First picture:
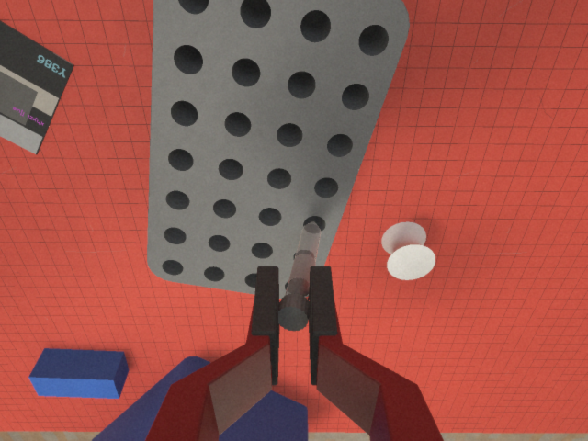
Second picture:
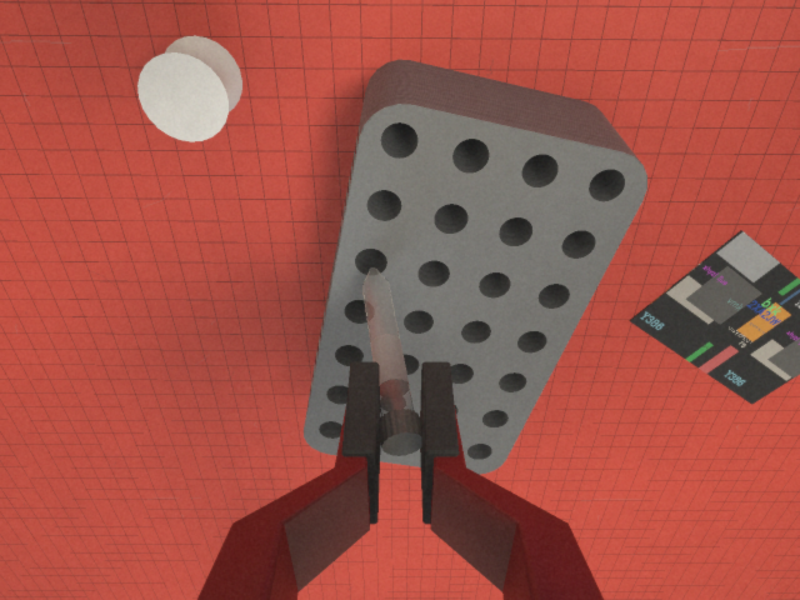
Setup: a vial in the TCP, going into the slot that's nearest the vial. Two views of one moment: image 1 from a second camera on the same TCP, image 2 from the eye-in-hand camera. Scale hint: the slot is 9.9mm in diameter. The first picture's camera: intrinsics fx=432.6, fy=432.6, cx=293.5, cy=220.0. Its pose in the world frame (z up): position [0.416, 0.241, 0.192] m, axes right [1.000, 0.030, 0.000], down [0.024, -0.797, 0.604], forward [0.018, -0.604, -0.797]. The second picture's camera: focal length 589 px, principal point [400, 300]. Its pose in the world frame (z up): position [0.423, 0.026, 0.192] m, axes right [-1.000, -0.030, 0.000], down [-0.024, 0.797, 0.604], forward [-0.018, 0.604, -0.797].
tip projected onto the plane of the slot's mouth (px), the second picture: [373, 267]
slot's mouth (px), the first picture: [314, 224]
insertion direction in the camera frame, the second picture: [0.00, -0.60, 0.80]
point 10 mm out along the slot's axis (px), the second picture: [369, 281]
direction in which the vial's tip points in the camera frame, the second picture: [-0.15, -0.70, 0.70]
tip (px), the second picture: [373, 269]
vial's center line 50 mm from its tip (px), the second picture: [396, 405]
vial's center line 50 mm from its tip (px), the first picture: [297, 296]
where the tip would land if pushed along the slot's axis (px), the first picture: [313, 221]
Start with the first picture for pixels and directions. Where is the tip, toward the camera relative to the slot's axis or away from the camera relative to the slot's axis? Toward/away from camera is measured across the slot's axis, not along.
toward
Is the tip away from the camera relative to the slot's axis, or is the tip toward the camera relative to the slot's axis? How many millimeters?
toward, 1.8 mm
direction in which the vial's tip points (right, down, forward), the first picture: [0.15, -0.48, 0.86]
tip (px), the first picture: [313, 223]
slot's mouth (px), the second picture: [371, 262]
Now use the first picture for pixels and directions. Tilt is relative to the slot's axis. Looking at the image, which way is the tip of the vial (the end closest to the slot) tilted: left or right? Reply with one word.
right
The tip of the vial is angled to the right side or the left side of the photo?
It is angled to the right side.
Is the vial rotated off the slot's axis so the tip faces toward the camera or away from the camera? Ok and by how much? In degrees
away, 9 deg
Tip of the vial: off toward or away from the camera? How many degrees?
Away, 9°
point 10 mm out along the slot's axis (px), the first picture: [315, 239]
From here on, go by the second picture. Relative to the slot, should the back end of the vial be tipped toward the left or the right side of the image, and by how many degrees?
Toward the left side, 9 degrees
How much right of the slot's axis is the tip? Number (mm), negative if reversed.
+0.7
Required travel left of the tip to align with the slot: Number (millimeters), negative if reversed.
+0.7
